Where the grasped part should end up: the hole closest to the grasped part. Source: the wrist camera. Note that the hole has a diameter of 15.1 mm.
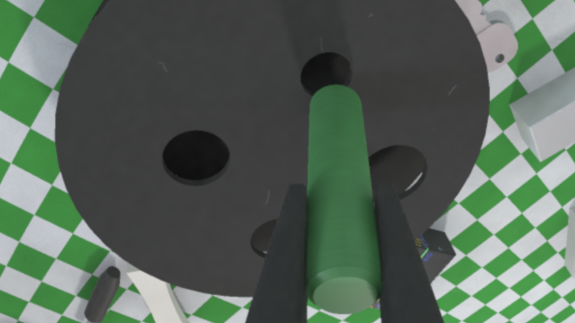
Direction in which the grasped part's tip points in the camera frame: [-0.07, -0.72, 0.70]

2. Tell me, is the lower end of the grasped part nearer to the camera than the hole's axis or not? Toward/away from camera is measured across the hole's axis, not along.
No

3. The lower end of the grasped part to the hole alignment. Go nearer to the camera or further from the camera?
Nearer
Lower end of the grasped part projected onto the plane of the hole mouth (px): (332, 96)
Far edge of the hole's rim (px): (335, 96)

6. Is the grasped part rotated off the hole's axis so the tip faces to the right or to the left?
Right

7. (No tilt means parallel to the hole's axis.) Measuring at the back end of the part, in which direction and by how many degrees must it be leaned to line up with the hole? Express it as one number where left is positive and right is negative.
-10°
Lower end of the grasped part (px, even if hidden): (335, 104)
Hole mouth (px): (326, 75)
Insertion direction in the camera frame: [-0.26, -0.69, 0.68]
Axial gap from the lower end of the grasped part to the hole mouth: 4.7 mm
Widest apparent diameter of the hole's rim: 53 px
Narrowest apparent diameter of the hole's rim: 45 px
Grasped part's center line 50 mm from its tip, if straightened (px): (386, 225)
